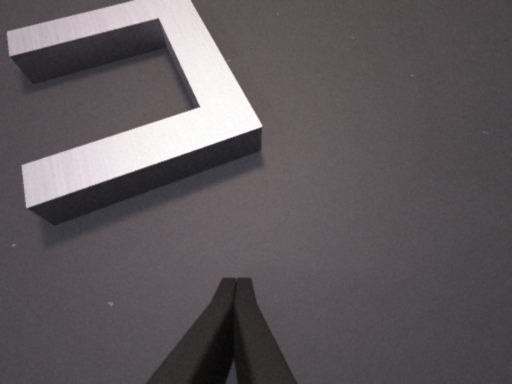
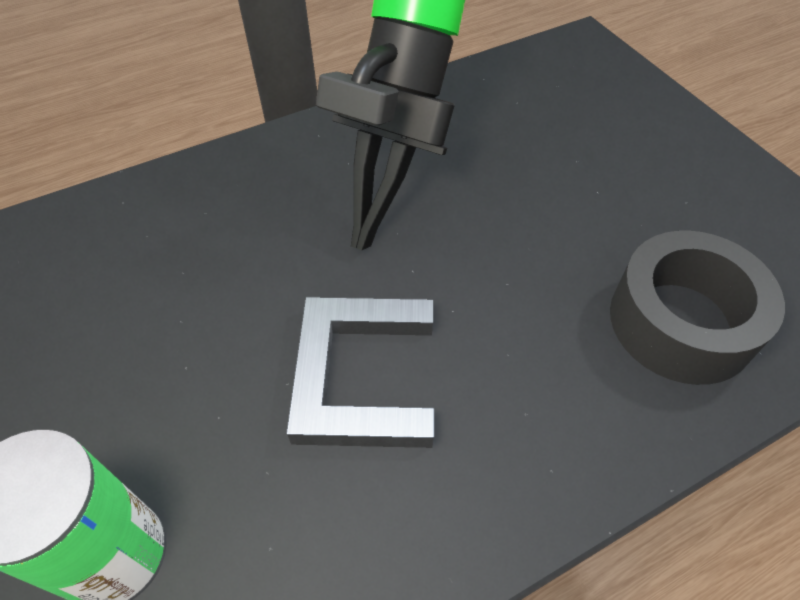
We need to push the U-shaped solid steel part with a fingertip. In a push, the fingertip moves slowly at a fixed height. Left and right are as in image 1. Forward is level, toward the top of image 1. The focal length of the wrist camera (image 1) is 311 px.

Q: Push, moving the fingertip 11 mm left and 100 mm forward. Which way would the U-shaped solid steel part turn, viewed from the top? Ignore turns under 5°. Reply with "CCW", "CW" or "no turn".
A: CCW

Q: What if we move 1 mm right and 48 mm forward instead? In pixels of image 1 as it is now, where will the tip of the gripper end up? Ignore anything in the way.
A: (241, 192)

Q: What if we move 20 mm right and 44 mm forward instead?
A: (284, 200)

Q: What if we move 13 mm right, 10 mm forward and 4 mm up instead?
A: (271, 275)

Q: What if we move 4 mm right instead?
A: (247, 304)
